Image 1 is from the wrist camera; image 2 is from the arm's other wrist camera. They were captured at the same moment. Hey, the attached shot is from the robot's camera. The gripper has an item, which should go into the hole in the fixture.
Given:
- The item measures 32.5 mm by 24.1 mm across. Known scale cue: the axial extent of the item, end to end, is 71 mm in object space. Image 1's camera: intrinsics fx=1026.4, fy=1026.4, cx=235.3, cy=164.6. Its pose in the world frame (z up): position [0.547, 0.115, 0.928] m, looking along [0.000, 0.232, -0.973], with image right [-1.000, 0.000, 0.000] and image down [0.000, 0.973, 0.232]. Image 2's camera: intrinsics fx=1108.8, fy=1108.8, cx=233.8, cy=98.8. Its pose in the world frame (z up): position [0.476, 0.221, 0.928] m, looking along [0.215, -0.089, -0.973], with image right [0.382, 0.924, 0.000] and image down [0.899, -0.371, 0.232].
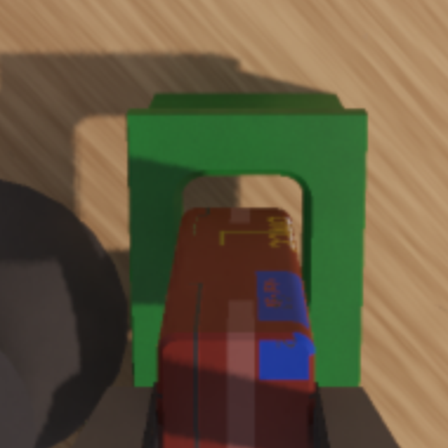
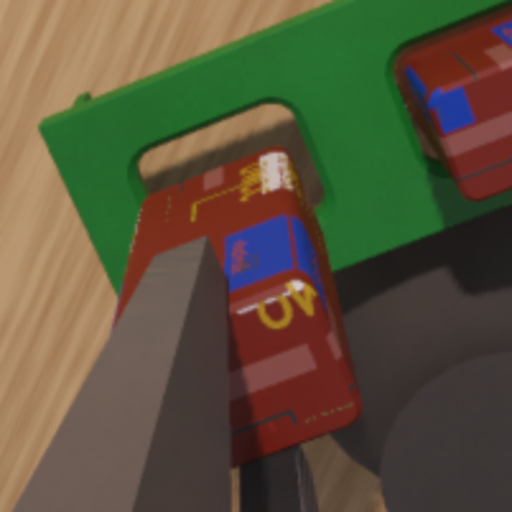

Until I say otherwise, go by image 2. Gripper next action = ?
It's lined up and straight, so push it straight in.
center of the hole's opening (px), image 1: (242,254)
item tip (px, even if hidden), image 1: (236,277)
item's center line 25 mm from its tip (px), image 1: (236,320)
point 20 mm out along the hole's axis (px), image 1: (243,283)
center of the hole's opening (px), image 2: (231,188)
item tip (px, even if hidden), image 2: (232,222)
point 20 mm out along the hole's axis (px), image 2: (231,219)
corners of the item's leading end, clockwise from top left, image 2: (142,201), (282,146), (322,242), (185,295)
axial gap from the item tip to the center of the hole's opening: 17 mm
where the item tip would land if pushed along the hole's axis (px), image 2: (233,195)
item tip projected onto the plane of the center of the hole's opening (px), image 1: (236,252)
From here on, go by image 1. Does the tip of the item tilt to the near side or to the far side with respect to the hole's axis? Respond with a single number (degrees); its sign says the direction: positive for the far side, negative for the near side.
-0.1
